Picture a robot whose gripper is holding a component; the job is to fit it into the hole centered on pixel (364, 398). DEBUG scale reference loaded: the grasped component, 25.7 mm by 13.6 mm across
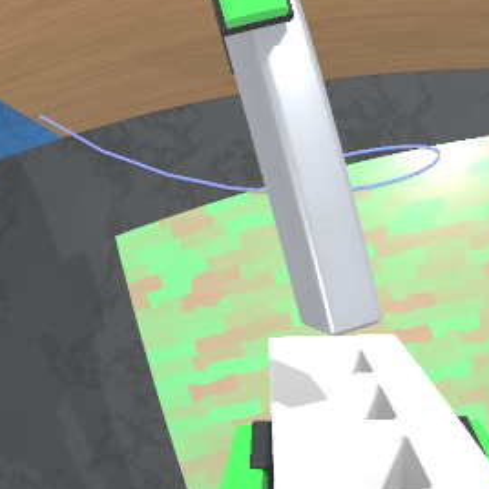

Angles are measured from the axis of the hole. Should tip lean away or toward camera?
away

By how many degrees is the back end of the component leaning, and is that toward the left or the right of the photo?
14°, toward the left.

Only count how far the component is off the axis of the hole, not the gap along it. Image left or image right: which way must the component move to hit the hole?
Image right

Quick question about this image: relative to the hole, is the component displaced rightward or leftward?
It's displaced leftward.

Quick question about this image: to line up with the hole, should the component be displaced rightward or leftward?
It should be displaced rightward.

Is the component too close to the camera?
Yes.

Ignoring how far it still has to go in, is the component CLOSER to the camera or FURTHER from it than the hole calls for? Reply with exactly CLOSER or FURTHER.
CLOSER

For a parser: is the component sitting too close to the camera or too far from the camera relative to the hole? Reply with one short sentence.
It is too close to the camera.
